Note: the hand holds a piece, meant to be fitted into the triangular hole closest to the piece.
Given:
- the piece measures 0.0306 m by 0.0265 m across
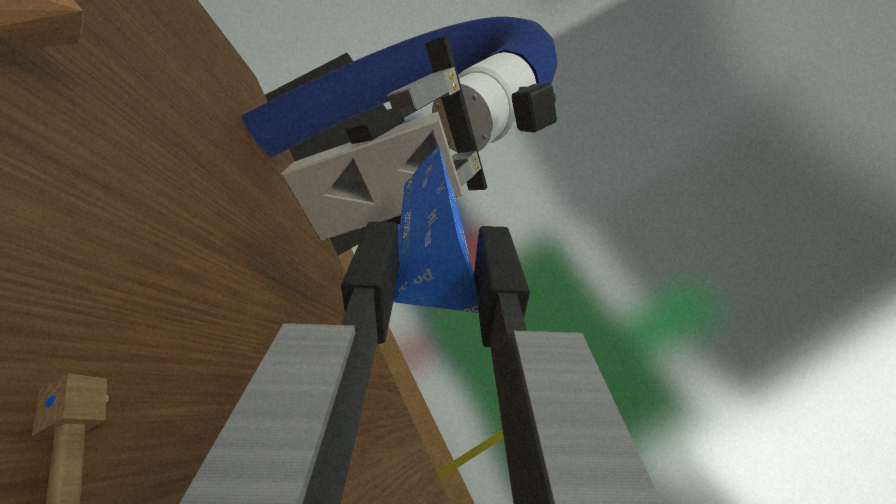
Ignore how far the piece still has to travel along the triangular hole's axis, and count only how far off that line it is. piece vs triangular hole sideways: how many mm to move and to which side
3.0 mm, left
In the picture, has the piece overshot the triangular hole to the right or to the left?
It has overshot to the right.
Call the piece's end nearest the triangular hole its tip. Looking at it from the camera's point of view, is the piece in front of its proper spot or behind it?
behind
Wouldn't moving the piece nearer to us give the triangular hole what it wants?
Yes
